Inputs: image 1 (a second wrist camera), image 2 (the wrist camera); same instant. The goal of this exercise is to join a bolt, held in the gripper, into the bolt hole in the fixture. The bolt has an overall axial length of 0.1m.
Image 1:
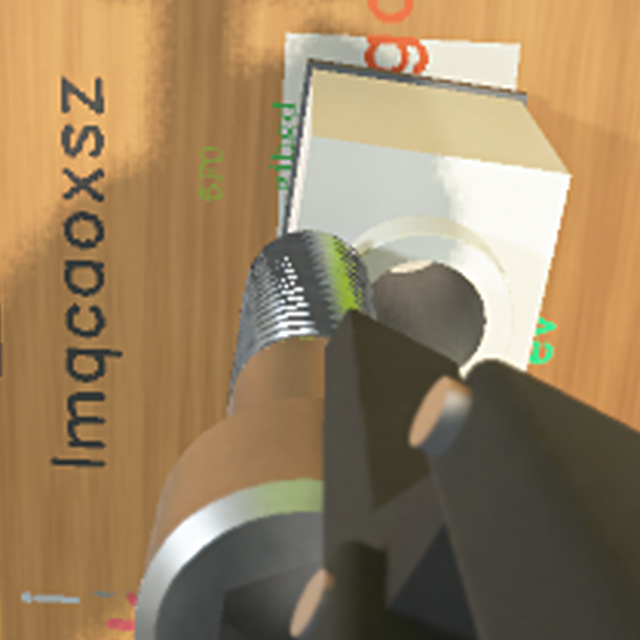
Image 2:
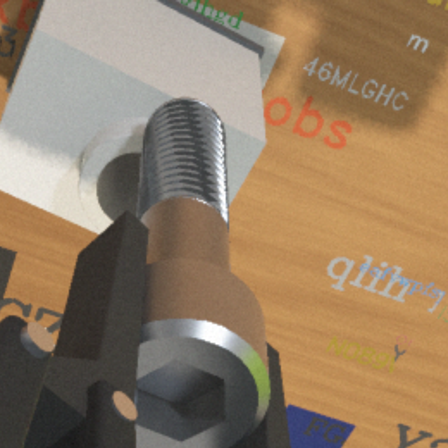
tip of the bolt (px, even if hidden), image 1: (307, 288)
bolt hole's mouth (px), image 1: (421, 322)
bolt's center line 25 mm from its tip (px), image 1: (307, 344)
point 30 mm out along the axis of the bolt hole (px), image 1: (435, 398)
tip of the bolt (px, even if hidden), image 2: (184, 136)
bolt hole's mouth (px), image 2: (137, 192)
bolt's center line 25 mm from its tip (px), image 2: (183, 186)
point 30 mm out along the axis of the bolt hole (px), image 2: (130, 253)
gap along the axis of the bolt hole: 2.0 mm
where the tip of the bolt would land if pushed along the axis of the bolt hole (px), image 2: (184, 132)
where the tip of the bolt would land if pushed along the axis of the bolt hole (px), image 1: (307, 283)
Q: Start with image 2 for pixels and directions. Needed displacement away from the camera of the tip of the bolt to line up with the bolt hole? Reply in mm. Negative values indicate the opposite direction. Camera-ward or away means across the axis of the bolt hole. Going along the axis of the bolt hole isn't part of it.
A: +16.2
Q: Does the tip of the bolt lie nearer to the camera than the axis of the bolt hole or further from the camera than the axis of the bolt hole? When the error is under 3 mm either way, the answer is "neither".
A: nearer
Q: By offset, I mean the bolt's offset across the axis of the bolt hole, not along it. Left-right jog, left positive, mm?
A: 10.4 mm
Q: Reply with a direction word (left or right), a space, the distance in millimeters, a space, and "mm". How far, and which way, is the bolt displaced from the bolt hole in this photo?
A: right 10.4 mm
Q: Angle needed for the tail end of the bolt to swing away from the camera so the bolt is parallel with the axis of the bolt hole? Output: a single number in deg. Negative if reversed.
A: -0.6
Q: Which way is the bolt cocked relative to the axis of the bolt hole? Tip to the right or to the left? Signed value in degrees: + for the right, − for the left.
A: -0.7
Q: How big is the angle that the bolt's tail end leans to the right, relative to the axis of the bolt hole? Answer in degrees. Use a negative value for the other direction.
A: +0.7
